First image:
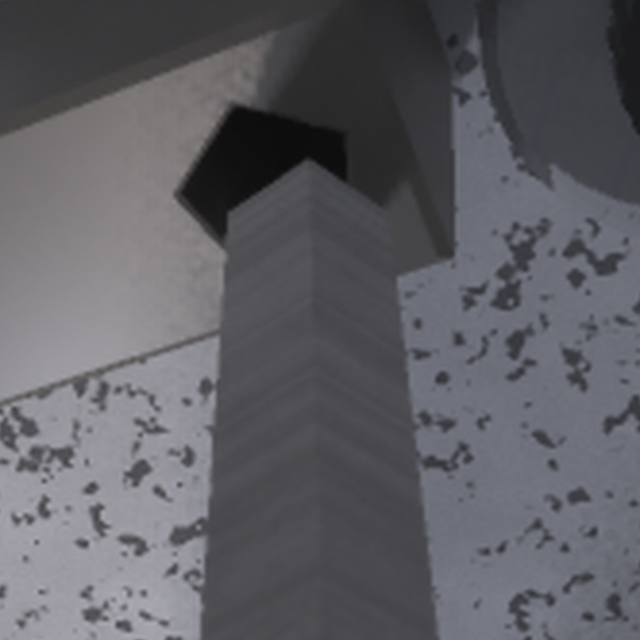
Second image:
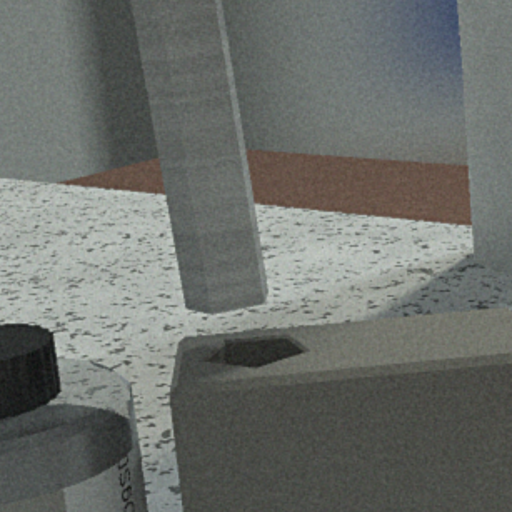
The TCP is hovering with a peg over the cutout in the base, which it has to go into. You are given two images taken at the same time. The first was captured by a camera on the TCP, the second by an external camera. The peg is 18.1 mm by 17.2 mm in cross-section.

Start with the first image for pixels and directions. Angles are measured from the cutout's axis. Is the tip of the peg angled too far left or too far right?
Too far left

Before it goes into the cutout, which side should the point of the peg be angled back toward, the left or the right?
It should be angled back toward the right.

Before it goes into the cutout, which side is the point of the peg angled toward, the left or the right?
It's angled toward the left.

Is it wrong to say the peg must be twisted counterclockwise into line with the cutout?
No

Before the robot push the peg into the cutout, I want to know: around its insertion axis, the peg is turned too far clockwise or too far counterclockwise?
Too far clockwise

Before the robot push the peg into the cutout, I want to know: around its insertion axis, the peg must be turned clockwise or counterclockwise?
Counterclockwise

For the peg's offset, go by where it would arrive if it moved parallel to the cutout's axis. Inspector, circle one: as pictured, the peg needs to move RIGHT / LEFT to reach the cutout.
Left

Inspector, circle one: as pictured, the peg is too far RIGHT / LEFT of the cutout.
Right
